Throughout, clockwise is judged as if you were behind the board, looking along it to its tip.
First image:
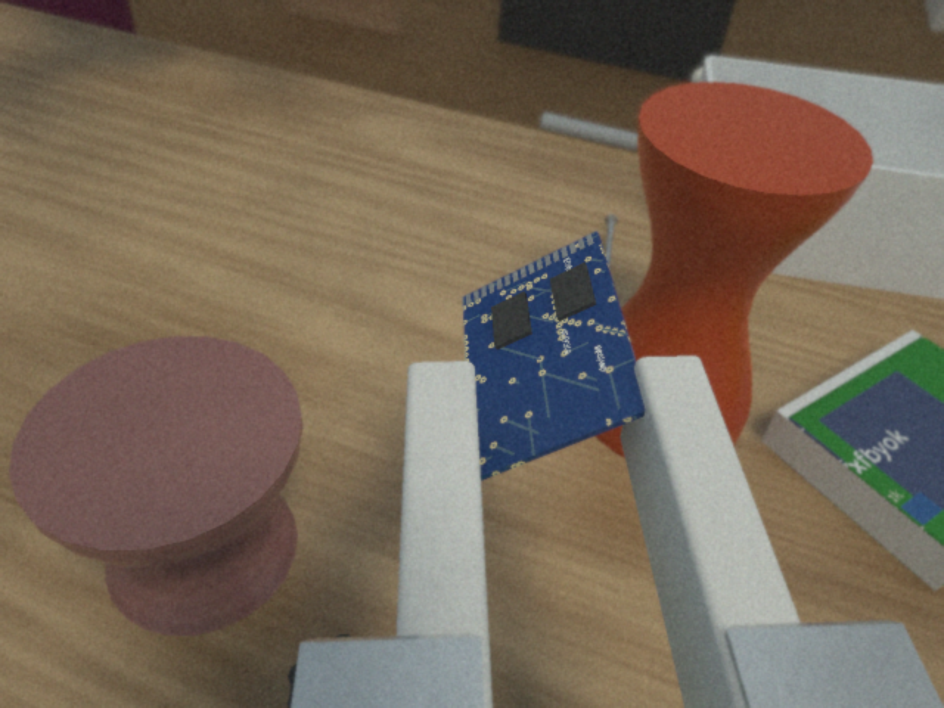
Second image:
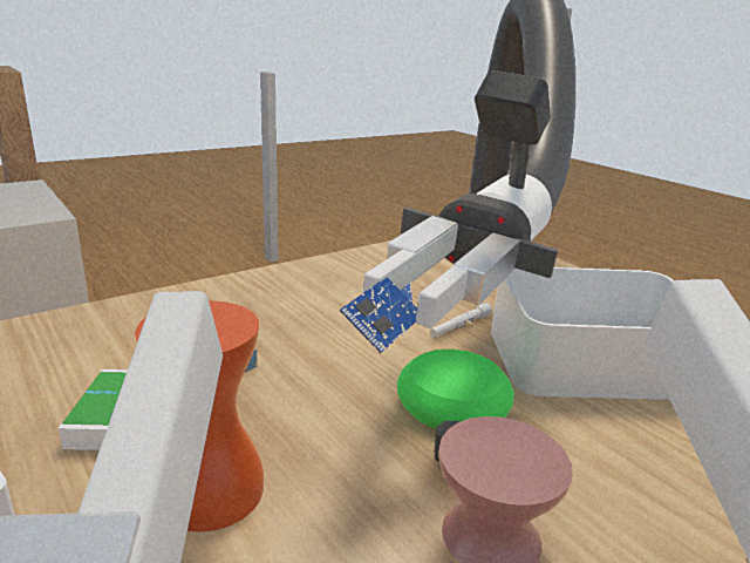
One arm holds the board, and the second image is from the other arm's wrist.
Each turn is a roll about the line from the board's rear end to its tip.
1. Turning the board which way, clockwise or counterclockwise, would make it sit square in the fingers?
clockwise
